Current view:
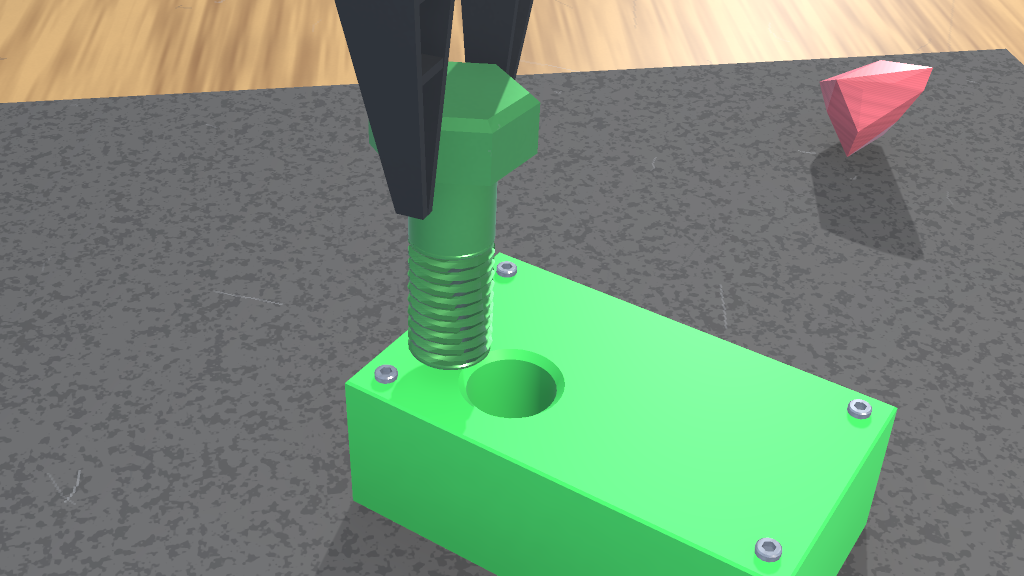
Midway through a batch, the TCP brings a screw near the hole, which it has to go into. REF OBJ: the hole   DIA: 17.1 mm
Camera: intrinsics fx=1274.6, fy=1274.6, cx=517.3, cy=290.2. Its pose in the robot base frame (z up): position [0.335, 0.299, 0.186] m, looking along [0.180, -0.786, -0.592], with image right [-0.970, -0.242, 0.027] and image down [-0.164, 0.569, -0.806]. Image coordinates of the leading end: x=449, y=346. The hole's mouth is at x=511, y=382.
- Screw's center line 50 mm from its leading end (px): x=453, y=105
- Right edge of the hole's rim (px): x=557, y=382
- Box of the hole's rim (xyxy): [466, 353, 556, 412]
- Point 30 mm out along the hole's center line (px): x=515, y=250
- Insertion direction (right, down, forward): [-0.03, 0.81, 0.59]
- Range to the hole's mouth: 23.9 cm
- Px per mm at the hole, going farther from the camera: 3.5
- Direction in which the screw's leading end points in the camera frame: [-0.04, 0.83, 0.55]
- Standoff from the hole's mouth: 3.8 mm
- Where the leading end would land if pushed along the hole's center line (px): x=450, y=362
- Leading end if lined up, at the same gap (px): x=512, y=366
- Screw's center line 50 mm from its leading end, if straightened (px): x=448, y=111

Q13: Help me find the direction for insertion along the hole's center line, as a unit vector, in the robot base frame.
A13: [0.00, 0.00, -1.00]

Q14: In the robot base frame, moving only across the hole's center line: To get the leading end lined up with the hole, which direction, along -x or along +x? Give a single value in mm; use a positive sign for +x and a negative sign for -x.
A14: -12.7

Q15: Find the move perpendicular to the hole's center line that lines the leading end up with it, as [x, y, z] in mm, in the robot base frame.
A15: [-12.7, 2.5, 0.0]

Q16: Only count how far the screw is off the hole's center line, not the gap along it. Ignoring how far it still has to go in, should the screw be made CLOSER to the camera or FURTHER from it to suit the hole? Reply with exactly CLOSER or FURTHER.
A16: CLOSER

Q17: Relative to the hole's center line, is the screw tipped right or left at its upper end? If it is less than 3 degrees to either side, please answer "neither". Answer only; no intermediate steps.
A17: neither

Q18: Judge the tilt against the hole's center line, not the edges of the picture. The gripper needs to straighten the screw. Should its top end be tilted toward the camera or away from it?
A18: toward

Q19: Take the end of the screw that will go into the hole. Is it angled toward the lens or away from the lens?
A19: Toward the lens

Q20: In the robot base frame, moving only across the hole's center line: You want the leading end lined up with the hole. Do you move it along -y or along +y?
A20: +y
